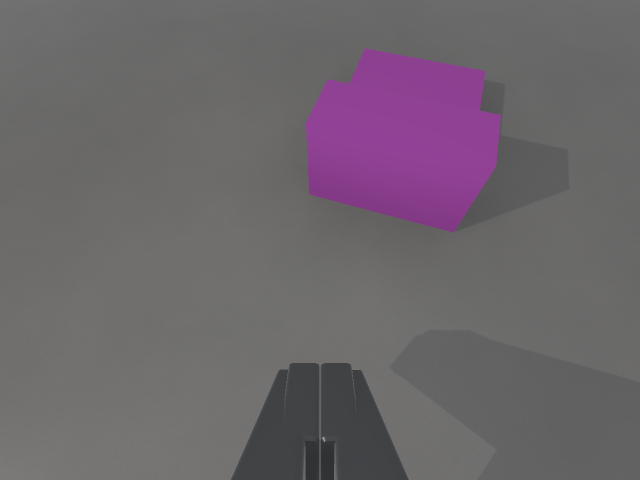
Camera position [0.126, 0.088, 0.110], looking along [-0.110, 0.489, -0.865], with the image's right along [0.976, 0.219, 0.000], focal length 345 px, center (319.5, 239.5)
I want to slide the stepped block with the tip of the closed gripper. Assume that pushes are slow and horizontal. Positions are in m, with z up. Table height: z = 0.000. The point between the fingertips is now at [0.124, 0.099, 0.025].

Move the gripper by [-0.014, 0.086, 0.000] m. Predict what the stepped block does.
It slides, and turns clockwise by about 20° (seen from above).

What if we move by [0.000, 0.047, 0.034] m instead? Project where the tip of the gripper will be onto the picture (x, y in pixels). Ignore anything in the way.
[368, 127]
